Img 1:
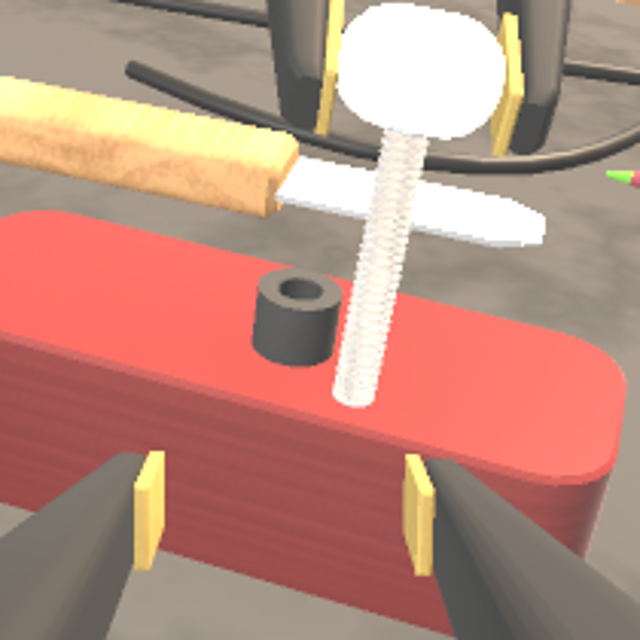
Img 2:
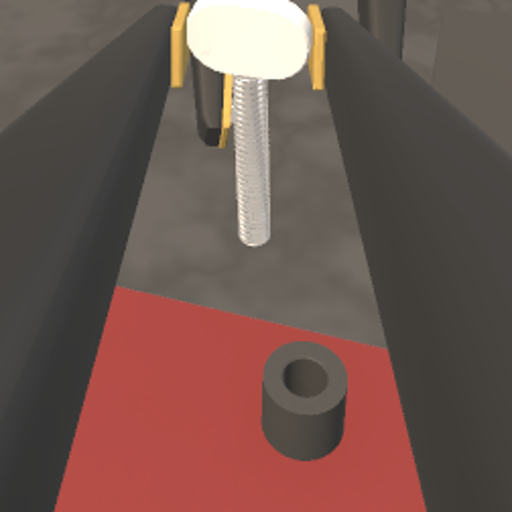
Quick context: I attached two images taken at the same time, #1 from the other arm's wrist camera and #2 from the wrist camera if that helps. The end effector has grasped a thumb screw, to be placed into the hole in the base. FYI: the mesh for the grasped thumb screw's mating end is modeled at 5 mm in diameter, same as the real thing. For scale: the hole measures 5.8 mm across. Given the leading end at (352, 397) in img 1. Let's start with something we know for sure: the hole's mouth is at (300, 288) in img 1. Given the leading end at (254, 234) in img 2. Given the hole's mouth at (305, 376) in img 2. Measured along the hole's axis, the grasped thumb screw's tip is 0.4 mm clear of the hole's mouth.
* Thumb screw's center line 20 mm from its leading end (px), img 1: (385, 236)
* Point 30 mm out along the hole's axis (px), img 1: (330, 69)
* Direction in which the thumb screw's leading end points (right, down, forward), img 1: [-0.15, 0.89, 0.44]
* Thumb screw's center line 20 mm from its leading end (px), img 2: (251, 137)
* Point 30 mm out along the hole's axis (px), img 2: (315, 196)
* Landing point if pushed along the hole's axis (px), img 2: (254, 236)
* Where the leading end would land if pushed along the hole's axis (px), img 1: (352, 400)

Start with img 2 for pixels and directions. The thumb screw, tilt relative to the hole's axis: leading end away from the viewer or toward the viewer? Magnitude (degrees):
5 degrees away

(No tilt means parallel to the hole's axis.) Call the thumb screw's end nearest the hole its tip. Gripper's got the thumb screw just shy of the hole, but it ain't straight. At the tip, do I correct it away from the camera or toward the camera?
Toward

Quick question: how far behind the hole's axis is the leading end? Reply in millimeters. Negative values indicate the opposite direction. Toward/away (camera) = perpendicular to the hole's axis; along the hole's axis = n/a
+24.4
